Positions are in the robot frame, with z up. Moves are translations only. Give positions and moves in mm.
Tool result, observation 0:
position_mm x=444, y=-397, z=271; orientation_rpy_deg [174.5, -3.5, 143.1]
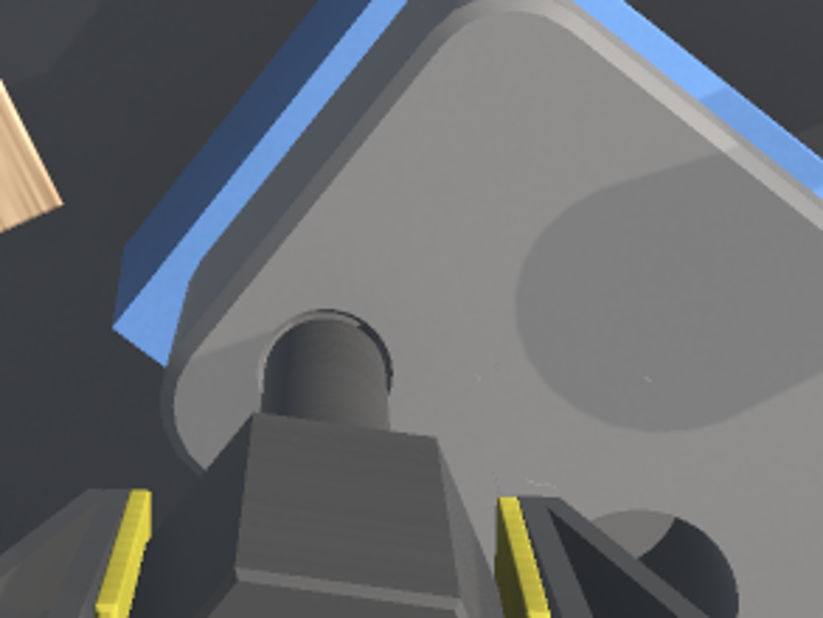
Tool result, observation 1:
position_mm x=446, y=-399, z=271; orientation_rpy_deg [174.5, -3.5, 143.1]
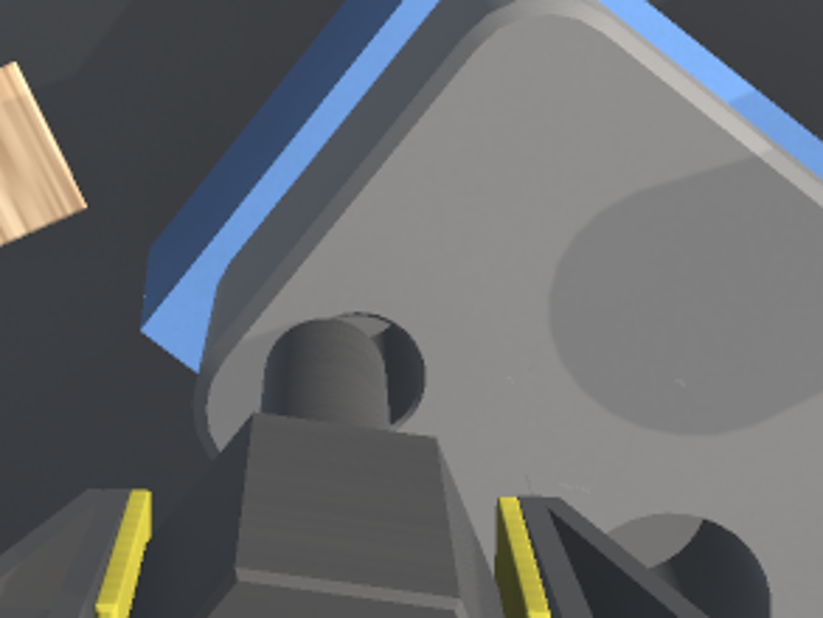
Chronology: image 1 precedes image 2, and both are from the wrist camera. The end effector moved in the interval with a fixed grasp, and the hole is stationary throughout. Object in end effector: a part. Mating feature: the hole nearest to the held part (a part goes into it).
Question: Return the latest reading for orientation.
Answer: [174.5, -3.5, 143.1]
